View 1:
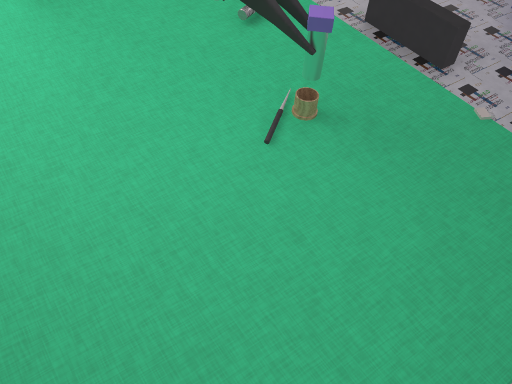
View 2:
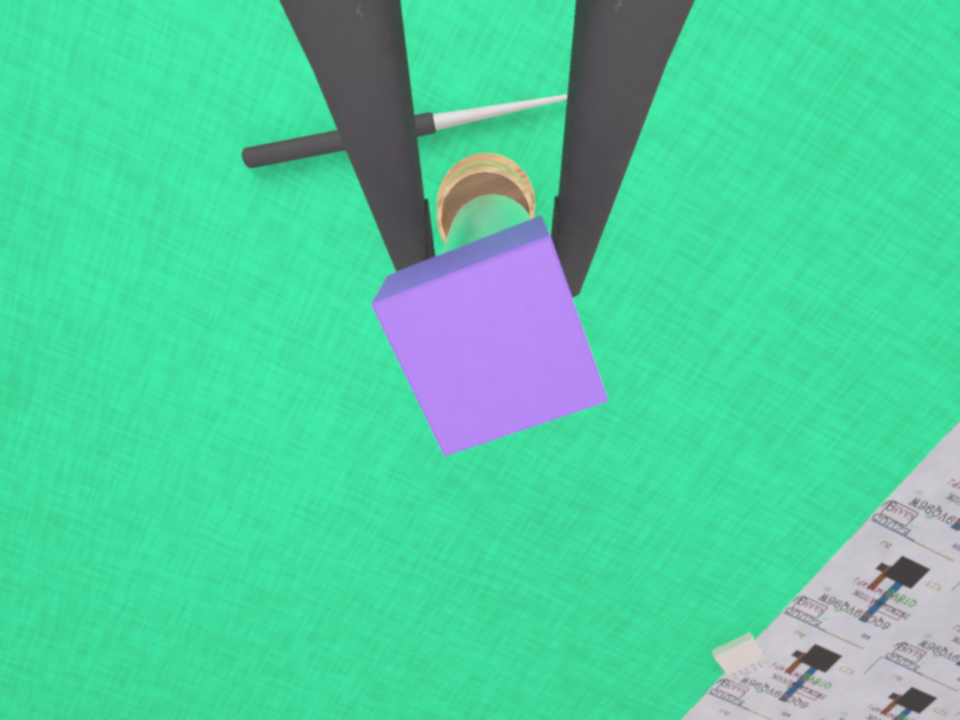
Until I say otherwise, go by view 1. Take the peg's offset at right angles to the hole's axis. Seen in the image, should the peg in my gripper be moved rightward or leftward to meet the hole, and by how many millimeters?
Leftward, 1.2 mm

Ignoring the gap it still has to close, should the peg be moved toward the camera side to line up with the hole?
Yes

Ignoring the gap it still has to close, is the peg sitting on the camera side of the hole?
No

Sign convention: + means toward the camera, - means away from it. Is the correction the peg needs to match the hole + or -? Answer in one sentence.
The correction is +.
